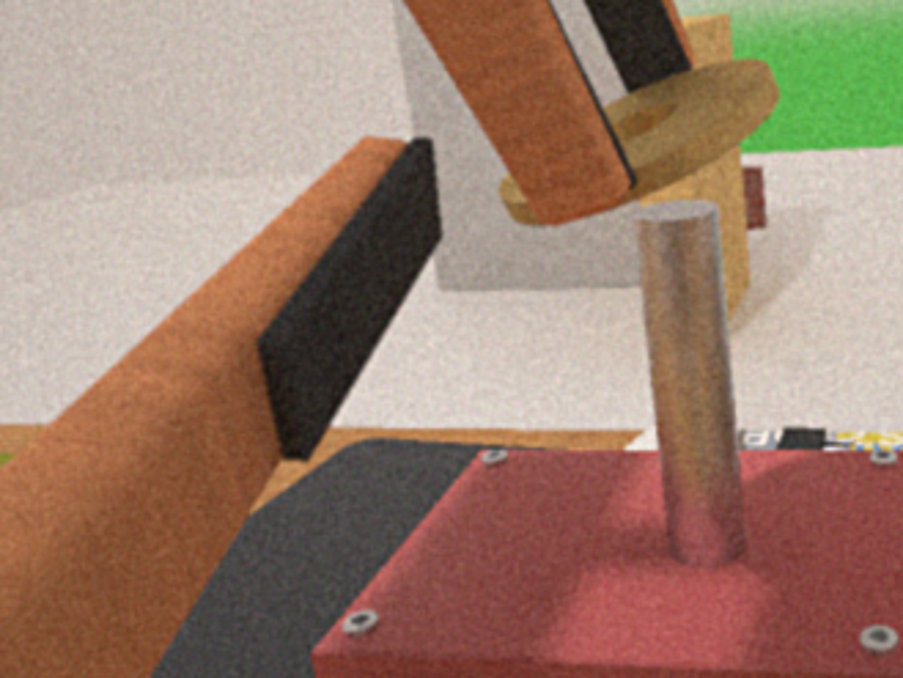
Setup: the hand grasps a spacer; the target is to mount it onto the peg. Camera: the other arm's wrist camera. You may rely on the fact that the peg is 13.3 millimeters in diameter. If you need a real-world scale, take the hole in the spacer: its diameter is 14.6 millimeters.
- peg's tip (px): [675, 210]
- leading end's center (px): [644, 149]
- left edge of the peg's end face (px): [632, 214]
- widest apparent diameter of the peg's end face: 86 px
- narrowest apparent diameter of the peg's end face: 19 px
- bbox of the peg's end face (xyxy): [632, 200, 717, 220]
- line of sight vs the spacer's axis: 75.1°
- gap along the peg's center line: 9.6 mm
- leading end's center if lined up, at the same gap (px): [669, 148]
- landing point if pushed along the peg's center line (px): [650, 210]

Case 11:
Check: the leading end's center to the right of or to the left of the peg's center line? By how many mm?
left, 3.8 mm

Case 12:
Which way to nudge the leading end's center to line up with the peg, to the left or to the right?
right

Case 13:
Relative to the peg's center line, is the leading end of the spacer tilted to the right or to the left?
right

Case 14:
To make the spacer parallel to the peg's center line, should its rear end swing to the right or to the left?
right

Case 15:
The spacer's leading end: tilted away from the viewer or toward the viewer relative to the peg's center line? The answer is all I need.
away

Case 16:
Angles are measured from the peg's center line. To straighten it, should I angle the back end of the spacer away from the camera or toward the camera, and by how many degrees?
Away from the camera, 6.8 degrees
